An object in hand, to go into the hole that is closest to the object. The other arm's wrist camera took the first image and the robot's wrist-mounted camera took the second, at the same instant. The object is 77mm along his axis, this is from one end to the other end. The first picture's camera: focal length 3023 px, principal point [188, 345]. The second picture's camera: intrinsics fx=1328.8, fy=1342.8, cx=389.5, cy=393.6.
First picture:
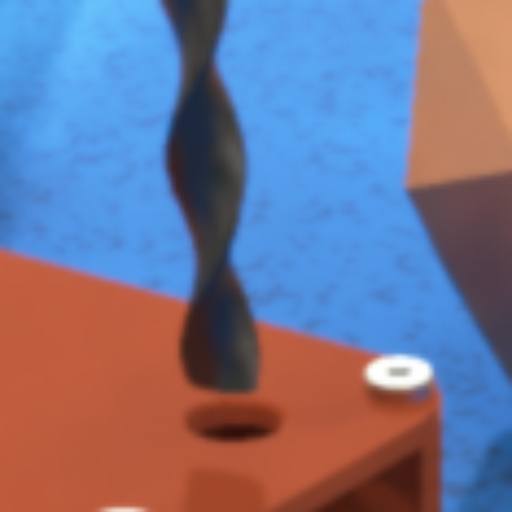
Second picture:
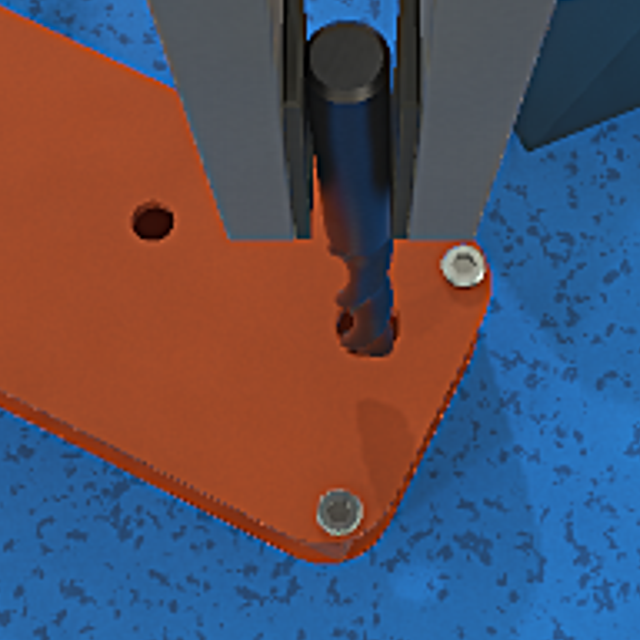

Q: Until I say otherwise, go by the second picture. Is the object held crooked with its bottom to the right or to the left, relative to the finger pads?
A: Right
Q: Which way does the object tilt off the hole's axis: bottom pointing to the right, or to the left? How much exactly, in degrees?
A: 2° right
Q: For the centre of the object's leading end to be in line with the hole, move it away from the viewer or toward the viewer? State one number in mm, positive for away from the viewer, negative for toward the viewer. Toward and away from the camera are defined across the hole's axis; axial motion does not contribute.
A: 4
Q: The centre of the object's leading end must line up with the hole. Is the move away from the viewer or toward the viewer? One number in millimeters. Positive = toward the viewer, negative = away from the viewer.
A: -4
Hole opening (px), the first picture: [235, 419]
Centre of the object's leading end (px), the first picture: [221, 384]
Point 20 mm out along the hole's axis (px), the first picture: [227, 203]
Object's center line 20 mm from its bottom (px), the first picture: [205, 164]
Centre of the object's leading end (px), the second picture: [367, 343]
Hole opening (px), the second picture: [367, 326]
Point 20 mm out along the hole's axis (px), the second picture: [370, 276]
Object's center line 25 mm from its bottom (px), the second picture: [362, 281]
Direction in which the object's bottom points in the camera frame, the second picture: [0.00, 0.24, 0.97]
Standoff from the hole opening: 5 mm
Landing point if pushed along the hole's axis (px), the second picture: [366, 354]
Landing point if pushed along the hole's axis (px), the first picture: [223, 438]
